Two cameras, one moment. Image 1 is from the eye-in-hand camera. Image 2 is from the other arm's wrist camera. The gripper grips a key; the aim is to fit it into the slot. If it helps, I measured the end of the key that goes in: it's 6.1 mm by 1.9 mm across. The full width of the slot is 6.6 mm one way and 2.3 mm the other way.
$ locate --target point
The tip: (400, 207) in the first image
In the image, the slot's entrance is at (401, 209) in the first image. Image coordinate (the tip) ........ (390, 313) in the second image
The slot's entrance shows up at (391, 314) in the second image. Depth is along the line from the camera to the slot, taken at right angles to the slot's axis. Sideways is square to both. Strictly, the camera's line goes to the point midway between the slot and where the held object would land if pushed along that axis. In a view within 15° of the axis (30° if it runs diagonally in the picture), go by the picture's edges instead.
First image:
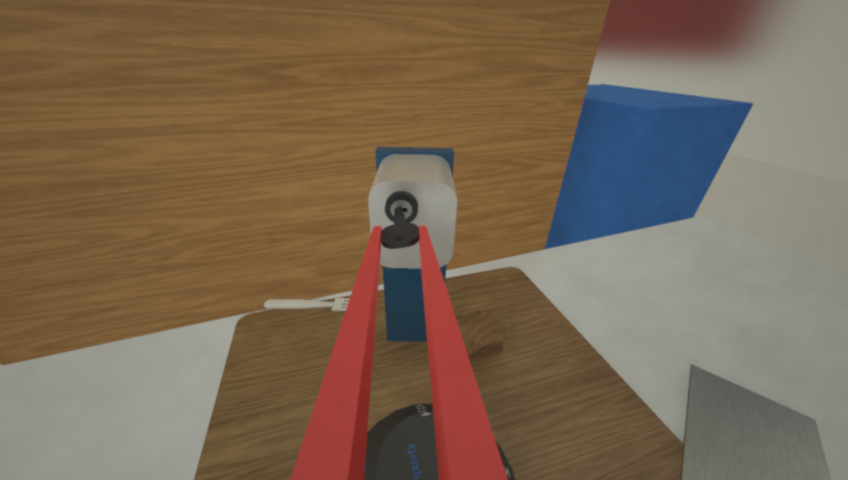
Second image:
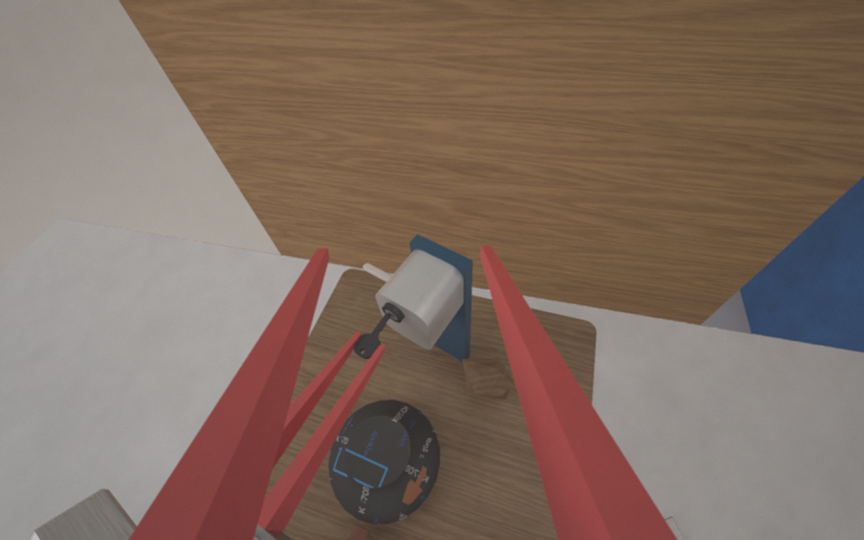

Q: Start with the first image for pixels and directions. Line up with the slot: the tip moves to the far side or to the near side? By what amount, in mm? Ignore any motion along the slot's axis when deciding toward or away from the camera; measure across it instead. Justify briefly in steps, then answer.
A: The first image: tip at (400, 207), slot at (401, 209)
The second image: tip at (390, 313), slot at (391, 314)
Let g be the gap along the axis, d the offset away from the first image's camera, and s the offset to the right in the first image
s ≈ -0.9 mm
In the first image it looks -1.2 mm out along the axis: 0.45 g + 0.9 d + 0.01 s = -1.2
In the second image it looks -0.1 mm out along the axis: 0.95 g + 0.29 d - 0.09 s = -0.1
Solving: g = 0.3 mm, d = -1.4 mm
So: Far side, 1.4 mm
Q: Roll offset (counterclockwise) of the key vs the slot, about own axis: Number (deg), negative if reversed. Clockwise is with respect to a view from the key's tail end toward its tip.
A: 7
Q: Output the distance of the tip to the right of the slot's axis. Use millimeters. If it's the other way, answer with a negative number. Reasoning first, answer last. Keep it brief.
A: Tip at (400, 207), slot at (401, 209)
Gap along the axis ≈ 0.2 mm
Pushed straight in, it lands at (400, 207)
Its miss has a component of 1.6 px left
Scale that way ≈ 1.79 px/mm
Offset = 1.6 / 1.79 = 0.9 mm
So: -0.9
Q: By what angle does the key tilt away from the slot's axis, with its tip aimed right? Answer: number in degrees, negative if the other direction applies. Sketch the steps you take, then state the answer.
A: Tip at (400, 207)
30 mm back along its center line: (400, 234)
If it were straight, that would be at (396, 234)
The difference has a component of 3.9 px right
At about 2.1 px/mm, that's 3.9 / 2.1 = 1.9 mm
Its tail end leans asin(1.9 / 30) = 4° that way, so its tip points left
So: -4
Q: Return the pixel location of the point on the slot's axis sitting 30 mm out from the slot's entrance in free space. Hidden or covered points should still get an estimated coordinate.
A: (397, 237)
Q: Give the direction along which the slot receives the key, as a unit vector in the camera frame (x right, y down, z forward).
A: [0.00, -0.52, 0.85]
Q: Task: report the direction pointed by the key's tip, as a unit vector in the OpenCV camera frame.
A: [-0.07, -0.53, 0.85]
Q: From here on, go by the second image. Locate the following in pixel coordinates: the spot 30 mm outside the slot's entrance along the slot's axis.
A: (366, 345)
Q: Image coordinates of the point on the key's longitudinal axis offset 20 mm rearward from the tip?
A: (375, 334)
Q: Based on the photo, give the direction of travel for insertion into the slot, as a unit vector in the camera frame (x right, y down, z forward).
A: [0.55, -0.69, 0.46]
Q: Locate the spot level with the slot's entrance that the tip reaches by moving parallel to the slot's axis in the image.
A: (390, 313)
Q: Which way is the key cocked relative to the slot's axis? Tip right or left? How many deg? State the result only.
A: Left, 3°
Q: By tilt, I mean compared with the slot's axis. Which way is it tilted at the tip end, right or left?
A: left
